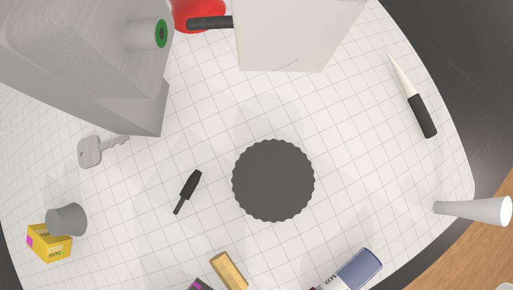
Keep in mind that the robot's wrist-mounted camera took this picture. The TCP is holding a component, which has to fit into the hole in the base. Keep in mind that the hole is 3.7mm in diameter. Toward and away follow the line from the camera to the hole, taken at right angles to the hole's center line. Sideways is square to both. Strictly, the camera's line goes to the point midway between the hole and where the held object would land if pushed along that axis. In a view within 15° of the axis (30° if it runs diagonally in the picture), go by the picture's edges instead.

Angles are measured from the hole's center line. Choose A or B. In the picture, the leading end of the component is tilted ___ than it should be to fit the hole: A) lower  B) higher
A
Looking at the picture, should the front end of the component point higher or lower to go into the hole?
higher
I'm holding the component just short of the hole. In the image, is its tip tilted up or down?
Down
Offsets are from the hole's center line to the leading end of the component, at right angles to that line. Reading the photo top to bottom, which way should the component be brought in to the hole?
Toward the bottom
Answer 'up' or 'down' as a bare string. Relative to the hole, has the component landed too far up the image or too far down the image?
up
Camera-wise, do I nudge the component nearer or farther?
farther
